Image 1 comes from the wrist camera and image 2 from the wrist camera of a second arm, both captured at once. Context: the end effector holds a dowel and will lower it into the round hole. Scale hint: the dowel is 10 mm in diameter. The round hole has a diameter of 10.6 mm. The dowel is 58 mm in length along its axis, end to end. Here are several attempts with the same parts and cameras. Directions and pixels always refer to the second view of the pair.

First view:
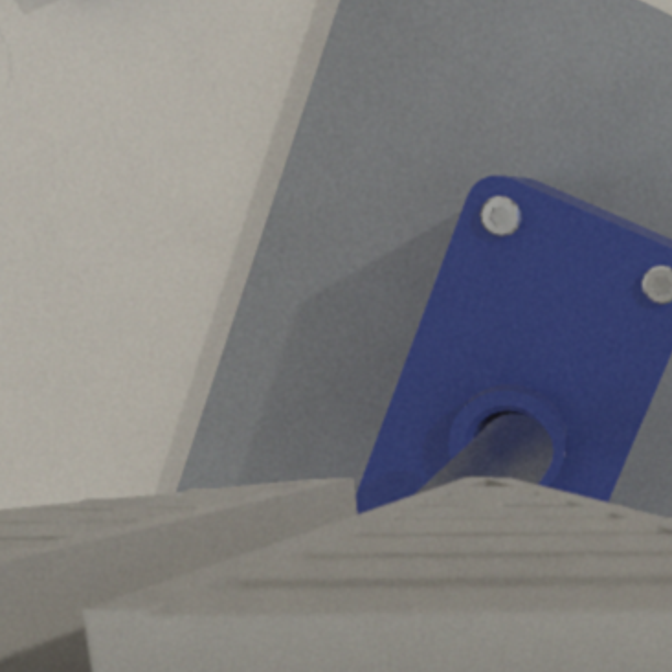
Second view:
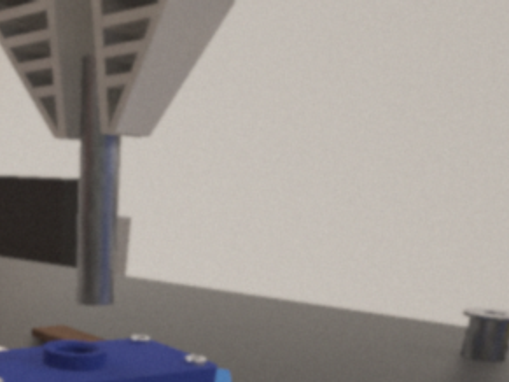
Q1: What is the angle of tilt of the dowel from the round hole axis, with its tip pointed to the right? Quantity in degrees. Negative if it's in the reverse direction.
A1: +3
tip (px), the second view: (95, 303)
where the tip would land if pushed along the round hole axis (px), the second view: (91, 347)
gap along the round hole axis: 12.0 mm

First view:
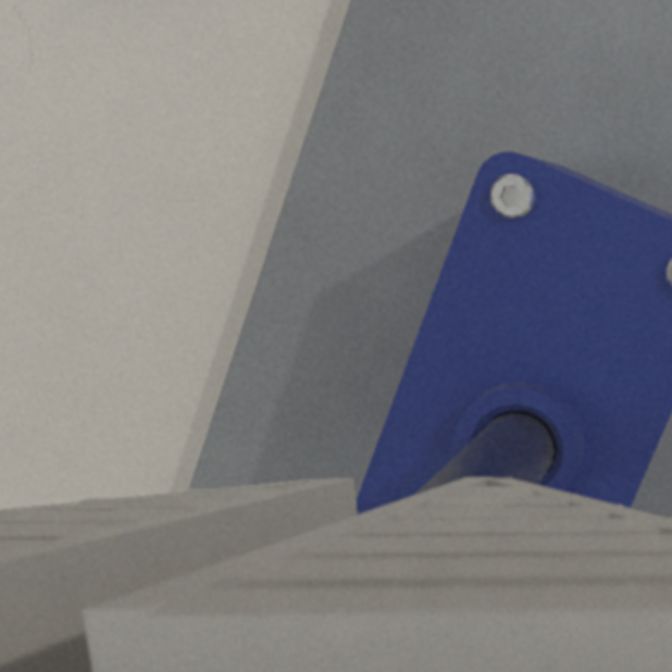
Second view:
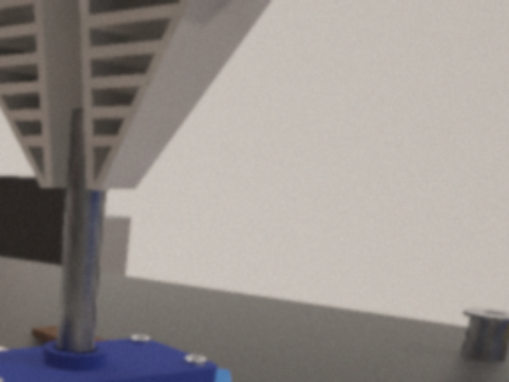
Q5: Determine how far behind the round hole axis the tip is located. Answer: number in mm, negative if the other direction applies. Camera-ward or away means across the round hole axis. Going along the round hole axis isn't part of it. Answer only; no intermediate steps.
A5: 0.0
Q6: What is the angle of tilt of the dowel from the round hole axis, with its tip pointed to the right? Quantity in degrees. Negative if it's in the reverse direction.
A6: 0
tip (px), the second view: (75, 347)
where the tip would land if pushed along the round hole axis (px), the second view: (75, 347)
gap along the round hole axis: 0.1 mm

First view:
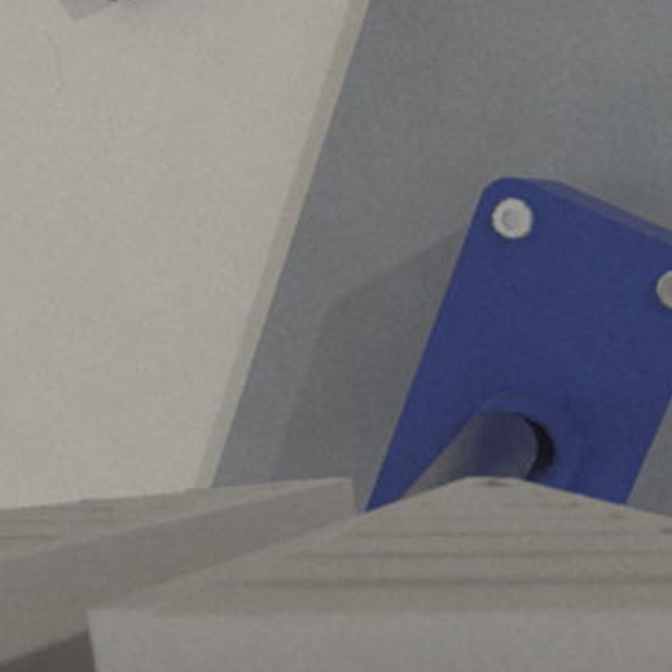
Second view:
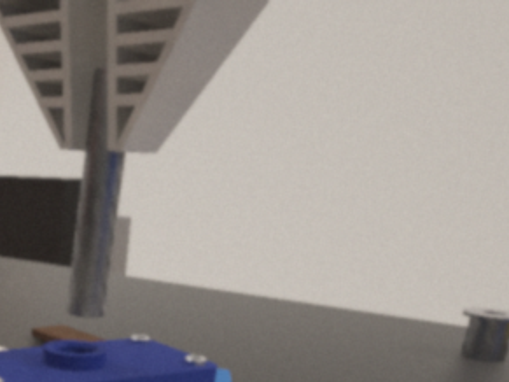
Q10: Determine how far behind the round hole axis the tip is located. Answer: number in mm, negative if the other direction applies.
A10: +3.3
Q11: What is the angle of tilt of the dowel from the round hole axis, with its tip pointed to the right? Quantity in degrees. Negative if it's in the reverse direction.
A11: -3
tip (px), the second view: (85, 313)
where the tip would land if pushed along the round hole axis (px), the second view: (82, 345)
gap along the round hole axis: 8.7 mm

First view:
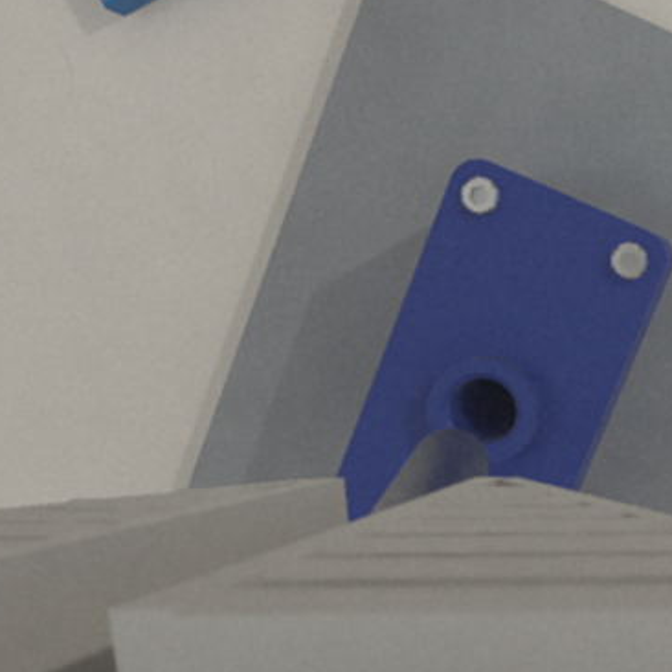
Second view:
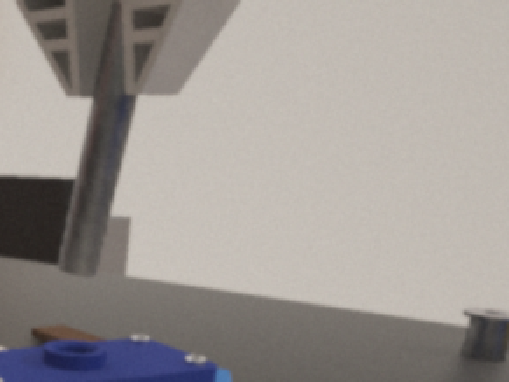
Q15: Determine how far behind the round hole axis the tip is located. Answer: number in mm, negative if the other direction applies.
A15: -3.5
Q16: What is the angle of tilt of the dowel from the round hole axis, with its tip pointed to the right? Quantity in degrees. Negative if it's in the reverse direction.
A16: -8
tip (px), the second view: (77, 270)
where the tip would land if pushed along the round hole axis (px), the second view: (71, 350)
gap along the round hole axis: 20.8 mm

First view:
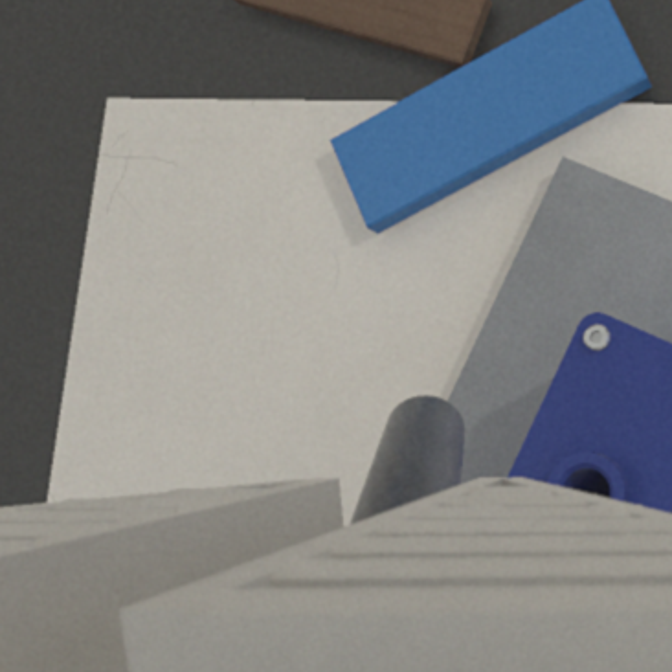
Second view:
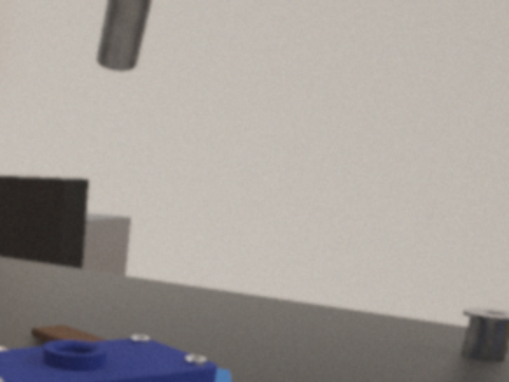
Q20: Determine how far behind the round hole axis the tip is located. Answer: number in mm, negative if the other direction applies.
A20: +6.9
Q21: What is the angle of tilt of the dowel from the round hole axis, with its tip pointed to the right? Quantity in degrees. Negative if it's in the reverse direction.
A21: -7
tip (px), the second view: (116, 61)
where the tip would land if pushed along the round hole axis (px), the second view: (93, 342)
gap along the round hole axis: 69.2 mm

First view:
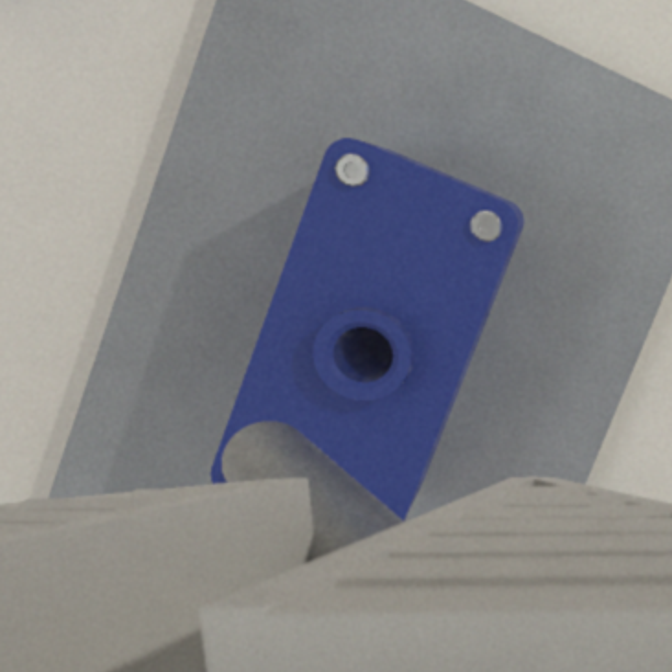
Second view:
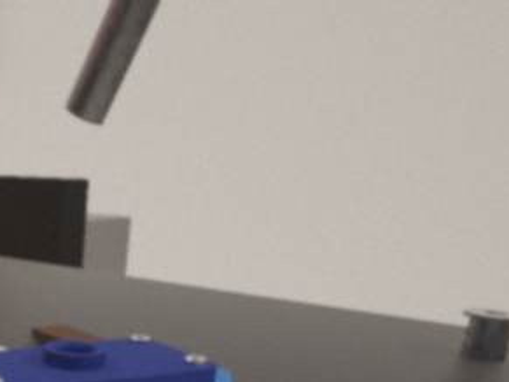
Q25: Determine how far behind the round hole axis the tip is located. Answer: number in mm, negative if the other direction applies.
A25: -2.9
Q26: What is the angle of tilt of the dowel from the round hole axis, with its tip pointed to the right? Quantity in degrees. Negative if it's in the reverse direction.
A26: -22
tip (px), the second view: (83, 114)
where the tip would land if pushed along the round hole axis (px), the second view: (67, 349)
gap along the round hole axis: 56.8 mm
